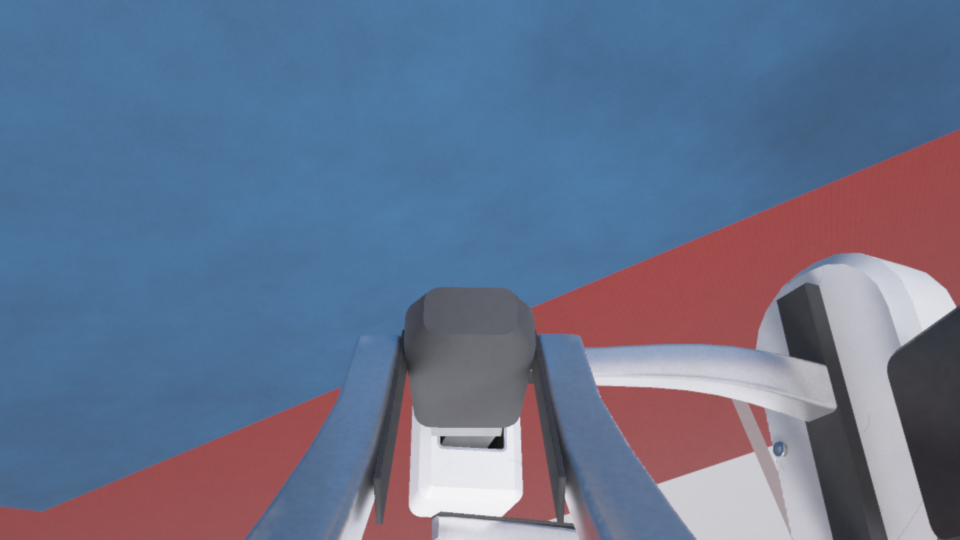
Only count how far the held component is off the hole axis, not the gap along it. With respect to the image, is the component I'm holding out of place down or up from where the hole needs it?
down
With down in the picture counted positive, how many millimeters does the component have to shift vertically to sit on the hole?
-3.5 mm
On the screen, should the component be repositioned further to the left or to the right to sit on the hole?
It should be repositioned further to the right.
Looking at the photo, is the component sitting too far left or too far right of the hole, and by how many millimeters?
Too far left, 4.4 mm
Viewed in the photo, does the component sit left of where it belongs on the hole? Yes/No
Yes
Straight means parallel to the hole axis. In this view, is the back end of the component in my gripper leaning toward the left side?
Yes
